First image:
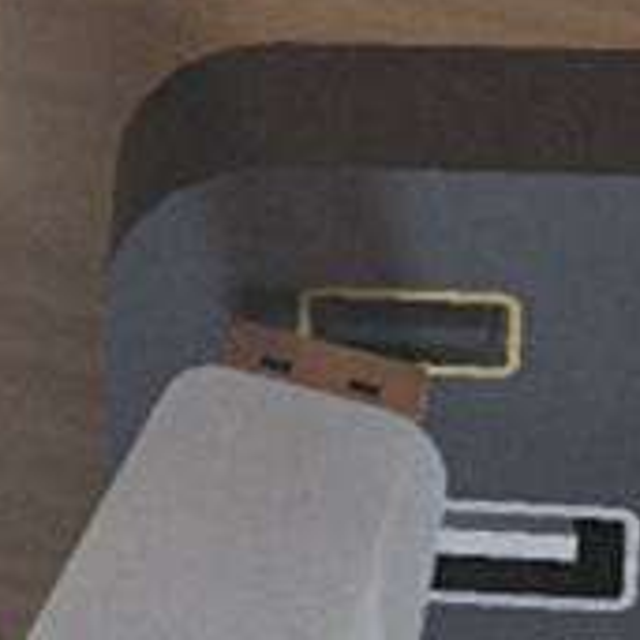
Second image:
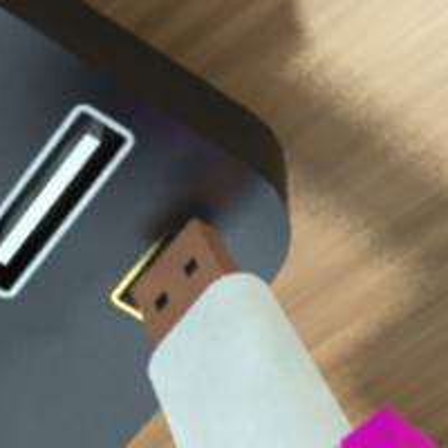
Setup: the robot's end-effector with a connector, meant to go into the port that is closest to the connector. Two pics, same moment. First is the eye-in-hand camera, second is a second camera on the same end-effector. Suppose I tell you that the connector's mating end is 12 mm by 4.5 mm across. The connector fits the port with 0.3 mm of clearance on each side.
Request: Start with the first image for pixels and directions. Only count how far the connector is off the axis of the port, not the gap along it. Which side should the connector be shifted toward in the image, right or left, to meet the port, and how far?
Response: Right, 5.3 mm
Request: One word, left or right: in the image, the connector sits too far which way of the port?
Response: left
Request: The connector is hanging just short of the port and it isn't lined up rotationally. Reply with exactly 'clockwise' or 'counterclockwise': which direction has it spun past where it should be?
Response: clockwise
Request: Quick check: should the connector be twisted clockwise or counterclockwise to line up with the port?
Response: counterclockwise
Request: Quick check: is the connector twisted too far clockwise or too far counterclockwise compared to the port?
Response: clockwise
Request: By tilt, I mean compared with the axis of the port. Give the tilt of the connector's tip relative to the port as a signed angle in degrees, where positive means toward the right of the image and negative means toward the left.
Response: +8.7°
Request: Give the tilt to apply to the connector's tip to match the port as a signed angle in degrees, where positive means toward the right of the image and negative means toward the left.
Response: -8.7°
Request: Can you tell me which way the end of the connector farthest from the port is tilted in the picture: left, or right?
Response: Left
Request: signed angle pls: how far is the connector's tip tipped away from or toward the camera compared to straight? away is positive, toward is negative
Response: +20.3°
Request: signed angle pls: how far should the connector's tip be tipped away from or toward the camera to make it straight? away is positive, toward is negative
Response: -20.3°
